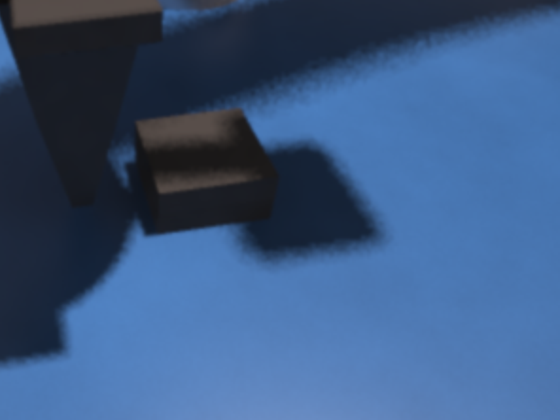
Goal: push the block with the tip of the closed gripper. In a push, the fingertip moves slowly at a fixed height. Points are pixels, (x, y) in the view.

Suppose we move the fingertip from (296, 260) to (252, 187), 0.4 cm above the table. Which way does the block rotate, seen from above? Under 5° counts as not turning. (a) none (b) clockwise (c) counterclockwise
c

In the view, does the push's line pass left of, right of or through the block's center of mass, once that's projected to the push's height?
Right of it

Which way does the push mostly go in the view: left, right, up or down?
up
